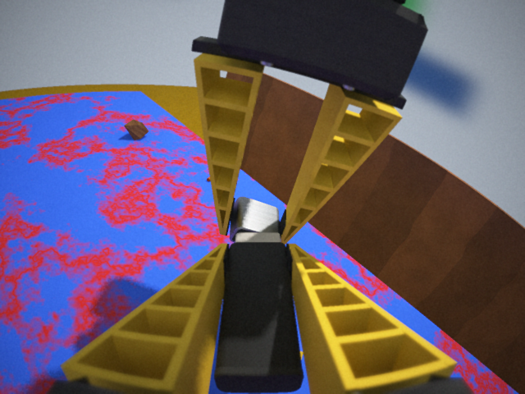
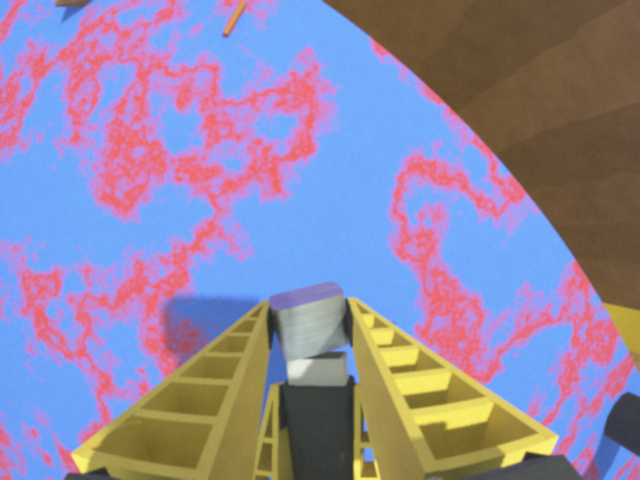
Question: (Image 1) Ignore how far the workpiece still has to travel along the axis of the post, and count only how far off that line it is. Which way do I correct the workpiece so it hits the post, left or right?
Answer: right
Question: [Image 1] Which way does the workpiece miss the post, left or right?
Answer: left
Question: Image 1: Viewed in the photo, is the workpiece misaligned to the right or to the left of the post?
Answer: Left
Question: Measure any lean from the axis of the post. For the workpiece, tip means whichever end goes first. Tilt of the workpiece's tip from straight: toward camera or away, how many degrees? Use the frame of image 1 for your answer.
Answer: Away, 18.3°
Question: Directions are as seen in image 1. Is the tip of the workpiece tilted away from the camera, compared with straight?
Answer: Yes
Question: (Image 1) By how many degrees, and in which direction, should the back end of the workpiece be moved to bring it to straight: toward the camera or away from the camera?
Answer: 18.3°, away from the camera
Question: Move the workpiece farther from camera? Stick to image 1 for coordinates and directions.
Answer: No
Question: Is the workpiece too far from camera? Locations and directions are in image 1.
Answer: Yes
